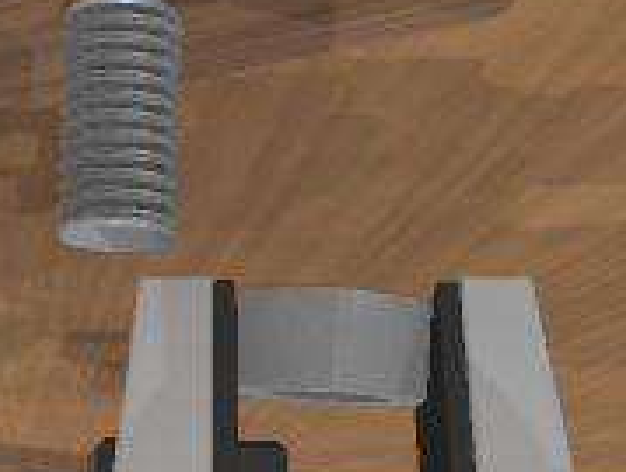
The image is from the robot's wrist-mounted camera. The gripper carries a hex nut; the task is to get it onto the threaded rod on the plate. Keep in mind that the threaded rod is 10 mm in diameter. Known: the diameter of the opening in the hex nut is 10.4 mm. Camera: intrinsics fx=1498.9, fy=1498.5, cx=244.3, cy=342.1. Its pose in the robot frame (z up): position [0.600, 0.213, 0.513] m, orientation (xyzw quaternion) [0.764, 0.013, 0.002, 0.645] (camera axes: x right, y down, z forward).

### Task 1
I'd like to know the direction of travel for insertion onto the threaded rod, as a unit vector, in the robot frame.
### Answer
[0.00, 0.00, -1.00]
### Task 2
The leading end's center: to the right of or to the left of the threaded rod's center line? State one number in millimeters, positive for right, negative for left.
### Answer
18.1
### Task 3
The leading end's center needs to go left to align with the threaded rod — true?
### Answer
Yes
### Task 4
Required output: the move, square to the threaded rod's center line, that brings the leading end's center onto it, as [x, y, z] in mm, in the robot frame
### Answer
[-18.2, 9.2, 0.0]
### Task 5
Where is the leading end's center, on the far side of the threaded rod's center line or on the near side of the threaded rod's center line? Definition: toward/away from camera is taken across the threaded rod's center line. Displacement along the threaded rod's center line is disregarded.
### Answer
Far side
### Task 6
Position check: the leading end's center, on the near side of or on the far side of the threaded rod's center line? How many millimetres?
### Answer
Far side, 9.4 mm
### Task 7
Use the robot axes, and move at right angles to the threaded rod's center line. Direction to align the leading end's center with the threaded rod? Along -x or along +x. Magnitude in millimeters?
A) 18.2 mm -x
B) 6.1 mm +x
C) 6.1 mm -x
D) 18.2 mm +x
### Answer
A
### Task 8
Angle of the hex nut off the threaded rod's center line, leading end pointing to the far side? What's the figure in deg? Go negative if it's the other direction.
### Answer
-4
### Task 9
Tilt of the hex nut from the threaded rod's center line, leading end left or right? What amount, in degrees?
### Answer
Right, 3°
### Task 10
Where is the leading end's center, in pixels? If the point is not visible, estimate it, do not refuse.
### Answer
(333, 298)
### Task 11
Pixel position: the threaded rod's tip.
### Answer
(117, 238)
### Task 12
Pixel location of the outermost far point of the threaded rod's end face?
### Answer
(121, 252)
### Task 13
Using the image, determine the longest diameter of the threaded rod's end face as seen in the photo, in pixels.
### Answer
119 px
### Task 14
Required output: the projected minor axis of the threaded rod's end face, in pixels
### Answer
28 px
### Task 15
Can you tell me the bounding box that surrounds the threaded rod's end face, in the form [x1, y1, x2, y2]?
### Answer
[57, 224, 176, 252]
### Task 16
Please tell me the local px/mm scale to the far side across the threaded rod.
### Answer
3.1
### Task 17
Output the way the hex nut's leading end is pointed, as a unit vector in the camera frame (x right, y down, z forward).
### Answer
[0.07, -0.99, 0.10]
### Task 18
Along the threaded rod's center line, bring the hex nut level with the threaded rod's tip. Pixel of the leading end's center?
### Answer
(333, 267)
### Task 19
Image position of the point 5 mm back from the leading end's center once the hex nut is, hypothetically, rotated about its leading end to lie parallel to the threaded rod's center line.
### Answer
(333, 355)
